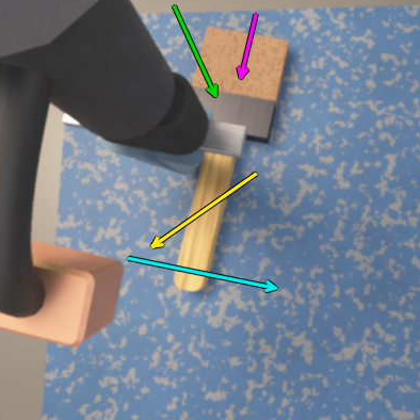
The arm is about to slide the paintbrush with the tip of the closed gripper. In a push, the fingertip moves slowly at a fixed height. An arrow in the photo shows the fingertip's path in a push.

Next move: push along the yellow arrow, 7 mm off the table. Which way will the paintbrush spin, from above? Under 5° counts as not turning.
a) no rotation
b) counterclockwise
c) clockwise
c
